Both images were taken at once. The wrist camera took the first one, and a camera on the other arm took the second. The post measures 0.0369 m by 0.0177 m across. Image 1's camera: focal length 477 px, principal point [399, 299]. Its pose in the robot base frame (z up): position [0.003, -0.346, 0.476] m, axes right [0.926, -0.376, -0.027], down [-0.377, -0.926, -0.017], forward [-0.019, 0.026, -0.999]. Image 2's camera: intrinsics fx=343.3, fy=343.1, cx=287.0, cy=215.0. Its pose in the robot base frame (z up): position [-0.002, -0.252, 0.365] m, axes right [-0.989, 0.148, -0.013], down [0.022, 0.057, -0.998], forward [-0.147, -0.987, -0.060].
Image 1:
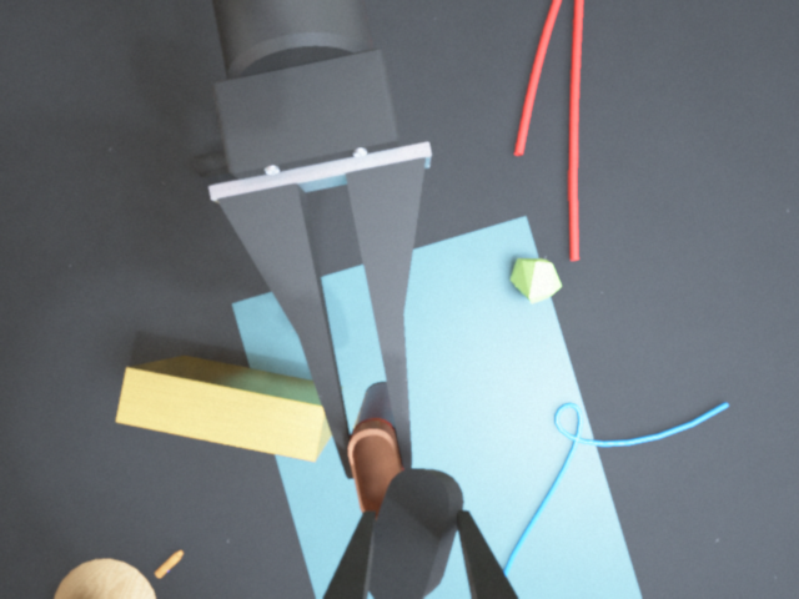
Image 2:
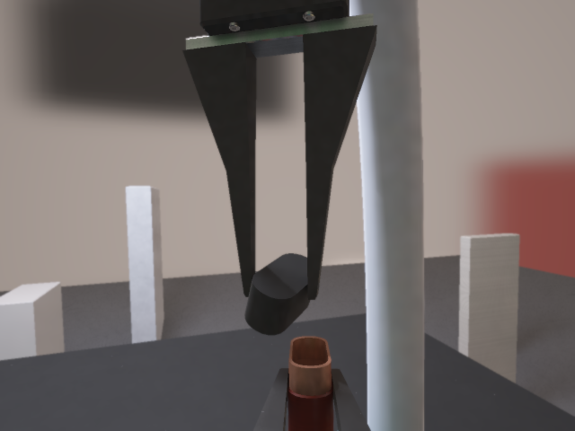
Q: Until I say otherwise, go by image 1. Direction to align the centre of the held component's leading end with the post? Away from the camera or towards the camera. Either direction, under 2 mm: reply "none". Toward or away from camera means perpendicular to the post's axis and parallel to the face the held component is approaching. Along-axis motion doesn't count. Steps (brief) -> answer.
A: Image 1: leading end at [425, 529], post at [377, 476]
Image 2: leading end at [278, 308], post at [309, 350]
Let g be the gap along the axis, d the offset away from image 1's camera, and s the offset to the right in image 1
s ≈ 17.9 mm
In image 1 it looks 14.7 mm out along the axis: 0.4 g + 0.91 d - 0.11 s = 14.7
In image 2 it looks 19.3 mm out along the axis: 0.93 g + 0.35 d + 0.07 s = 19.3
Solving: g = 15.0 mm, d = 11.7 mm
Answer: Towards
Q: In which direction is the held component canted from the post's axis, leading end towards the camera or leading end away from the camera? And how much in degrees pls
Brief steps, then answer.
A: Leading end at [425, 529]
20 mm back along its center line: [407, 535]
If it were straight, that would be at [428, 564]
The difference has a component of 23.0 px towards the camera
At about 3.16 px/mm, that's 23.0 / 3.16 = 7.3 mm
Its back end leans asin(7.3 / 20) = 21° that way, so its leading end points away from the camera
Answer: Away, 21 degrees
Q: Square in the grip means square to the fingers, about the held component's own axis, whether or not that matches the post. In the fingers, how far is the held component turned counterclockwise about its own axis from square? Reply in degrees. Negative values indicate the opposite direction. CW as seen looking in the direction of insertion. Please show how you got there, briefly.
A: Across its leading end, its midline runs from [406, 590] to [443, 471]
Square in the fingers, that would run from [427, 596] to [423, 467]
So it's rolled about 21° clockwise
Answer: -21
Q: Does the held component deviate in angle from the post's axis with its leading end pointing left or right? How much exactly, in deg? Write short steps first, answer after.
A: Leading end at [425, 529]
20 mm back along its center line: [407, 535]
If it were straight, that would be at [428, 564]
The difference has a component of 21.5 px left
At about 3.25 px/mm, that's 21.5 / 3.25 = 6.6 mm
Its back end leans asin(6.6 / 20) = 19° that way, so its leading end points right
Answer: Right, 19 degrees
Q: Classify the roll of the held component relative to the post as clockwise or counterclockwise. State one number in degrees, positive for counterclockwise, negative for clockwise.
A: -27
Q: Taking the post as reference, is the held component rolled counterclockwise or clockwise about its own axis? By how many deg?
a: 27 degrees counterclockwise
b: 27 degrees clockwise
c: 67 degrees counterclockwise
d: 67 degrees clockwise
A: b
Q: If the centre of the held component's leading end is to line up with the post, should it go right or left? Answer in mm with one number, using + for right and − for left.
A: -17.9
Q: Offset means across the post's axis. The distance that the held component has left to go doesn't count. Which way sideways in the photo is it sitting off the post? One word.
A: right
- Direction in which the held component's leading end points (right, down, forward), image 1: [0.33, 0.33, 0.88]
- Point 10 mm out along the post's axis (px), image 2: [309, 328]
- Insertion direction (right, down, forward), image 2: [0.01, 1.00, -0.01]
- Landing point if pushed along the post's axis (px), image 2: [278, 338]
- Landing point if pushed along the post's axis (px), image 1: [423, 508]
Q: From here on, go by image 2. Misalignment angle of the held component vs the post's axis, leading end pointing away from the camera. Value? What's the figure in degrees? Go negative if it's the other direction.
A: 27
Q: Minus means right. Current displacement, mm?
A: 14.5 mm
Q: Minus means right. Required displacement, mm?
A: -14.5 mm
